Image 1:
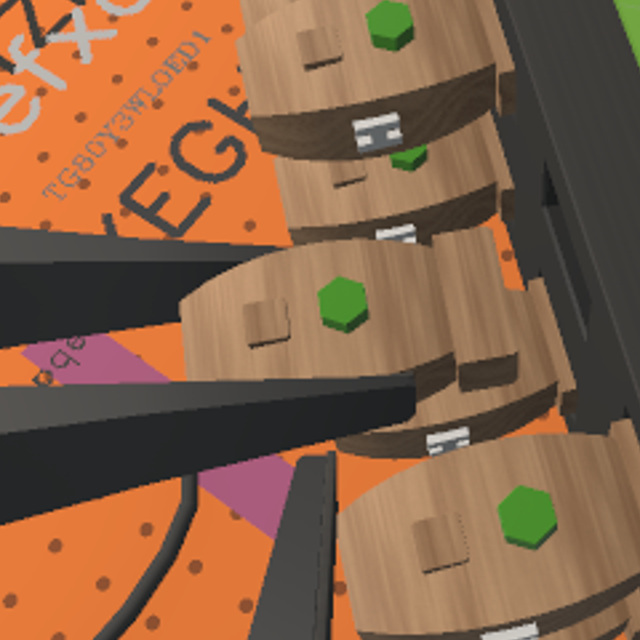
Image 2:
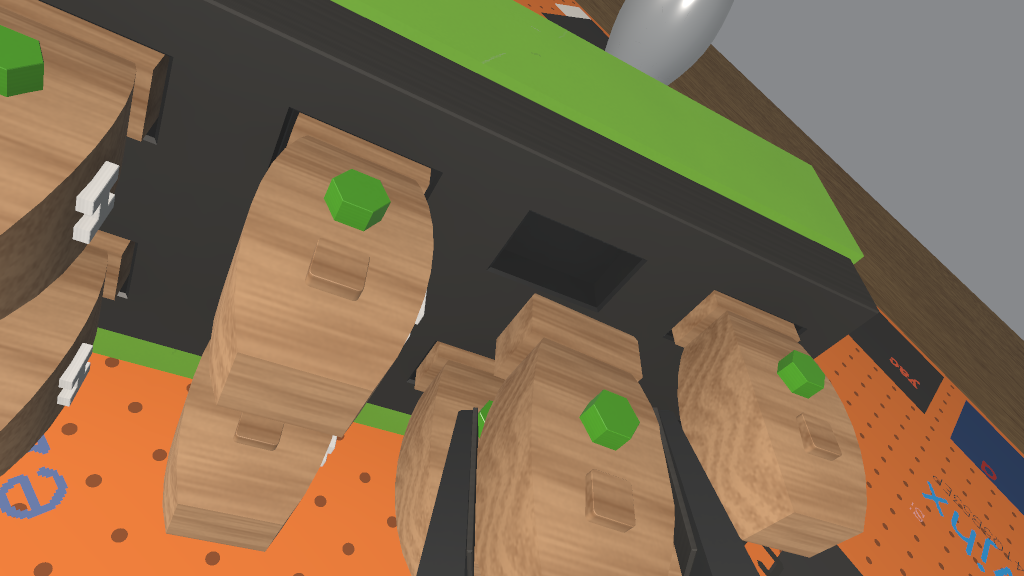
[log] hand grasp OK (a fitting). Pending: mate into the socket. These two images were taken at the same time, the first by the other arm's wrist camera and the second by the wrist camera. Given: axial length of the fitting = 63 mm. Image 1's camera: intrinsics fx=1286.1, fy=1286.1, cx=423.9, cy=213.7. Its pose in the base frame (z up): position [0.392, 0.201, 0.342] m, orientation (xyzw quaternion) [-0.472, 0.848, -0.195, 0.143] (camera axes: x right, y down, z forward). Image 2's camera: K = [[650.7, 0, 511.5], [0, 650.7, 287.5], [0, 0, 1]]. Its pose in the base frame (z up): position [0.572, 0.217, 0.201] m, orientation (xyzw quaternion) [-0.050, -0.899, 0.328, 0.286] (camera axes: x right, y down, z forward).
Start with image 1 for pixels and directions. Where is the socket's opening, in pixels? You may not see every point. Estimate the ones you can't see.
(565, 250)
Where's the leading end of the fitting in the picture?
(505, 304)
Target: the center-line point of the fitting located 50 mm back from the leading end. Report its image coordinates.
(255, 348)
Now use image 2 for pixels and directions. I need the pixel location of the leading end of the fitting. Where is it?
(566, 335)
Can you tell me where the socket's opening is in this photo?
(566, 265)
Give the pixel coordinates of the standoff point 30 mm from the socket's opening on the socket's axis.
(577, 368)
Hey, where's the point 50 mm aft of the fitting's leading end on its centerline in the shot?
(572, 549)
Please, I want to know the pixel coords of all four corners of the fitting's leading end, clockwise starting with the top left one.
(534, 293), (633, 336), (594, 373), (500, 334)
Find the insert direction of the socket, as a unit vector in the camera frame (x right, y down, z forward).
[-0.01, -0.71, 0.70]
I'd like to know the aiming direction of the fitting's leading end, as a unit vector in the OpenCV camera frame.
[0.04, -0.69, 0.72]
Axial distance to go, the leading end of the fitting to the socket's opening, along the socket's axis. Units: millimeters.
13.2 mm
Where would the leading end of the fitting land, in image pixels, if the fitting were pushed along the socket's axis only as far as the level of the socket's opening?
(562, 293)
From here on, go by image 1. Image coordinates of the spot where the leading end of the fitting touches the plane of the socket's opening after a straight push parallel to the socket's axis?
(569, 288)
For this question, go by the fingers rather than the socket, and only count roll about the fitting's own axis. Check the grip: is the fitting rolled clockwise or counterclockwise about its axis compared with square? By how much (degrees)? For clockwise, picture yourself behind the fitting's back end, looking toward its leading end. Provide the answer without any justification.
Clockwise, 28°
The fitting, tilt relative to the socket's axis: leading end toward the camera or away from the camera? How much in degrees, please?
Toward, 1°
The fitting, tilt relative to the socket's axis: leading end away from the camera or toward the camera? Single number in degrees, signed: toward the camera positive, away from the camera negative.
1
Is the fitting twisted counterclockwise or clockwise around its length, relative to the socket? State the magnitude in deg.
0°
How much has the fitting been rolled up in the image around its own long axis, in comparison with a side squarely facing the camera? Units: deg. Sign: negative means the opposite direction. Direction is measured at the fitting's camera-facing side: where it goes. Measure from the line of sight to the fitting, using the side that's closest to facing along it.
23
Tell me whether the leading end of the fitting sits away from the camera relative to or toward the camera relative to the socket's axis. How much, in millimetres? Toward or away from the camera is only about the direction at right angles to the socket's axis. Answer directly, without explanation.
Away, 6.1 mm
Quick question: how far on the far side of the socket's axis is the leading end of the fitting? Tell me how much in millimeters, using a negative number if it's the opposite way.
6.1
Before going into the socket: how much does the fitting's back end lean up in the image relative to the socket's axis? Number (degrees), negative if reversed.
3
